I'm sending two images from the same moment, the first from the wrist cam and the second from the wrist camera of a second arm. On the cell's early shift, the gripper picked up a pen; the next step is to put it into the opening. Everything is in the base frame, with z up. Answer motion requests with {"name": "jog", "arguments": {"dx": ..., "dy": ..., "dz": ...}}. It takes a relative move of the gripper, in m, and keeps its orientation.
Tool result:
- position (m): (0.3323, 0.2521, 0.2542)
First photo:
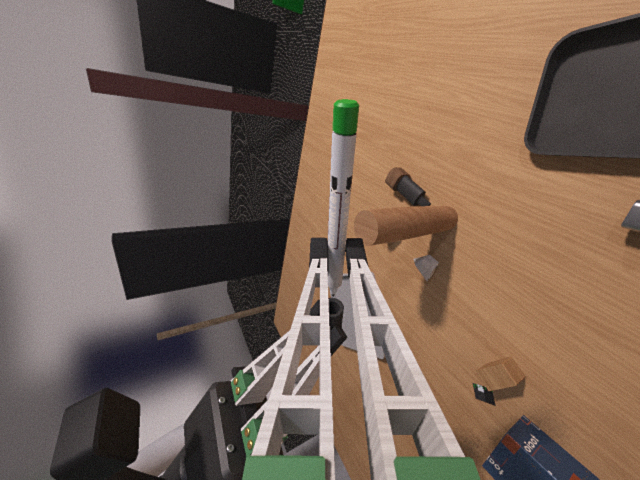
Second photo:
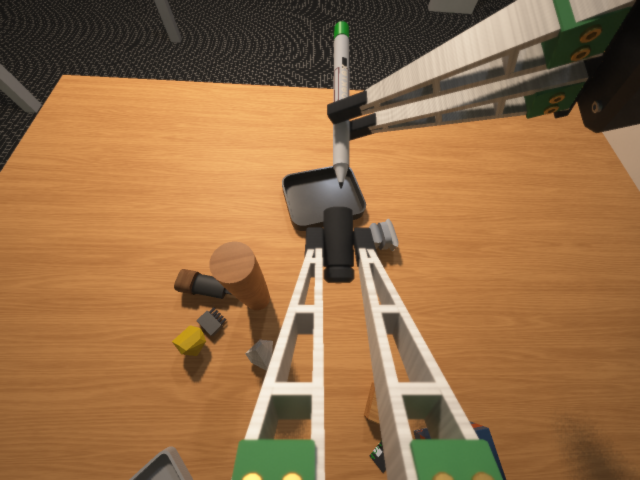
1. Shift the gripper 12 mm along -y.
{"name": "jog", "arguments": {"dx": 0.0000, "dy": -0.0120, "dz": 0.0000}}
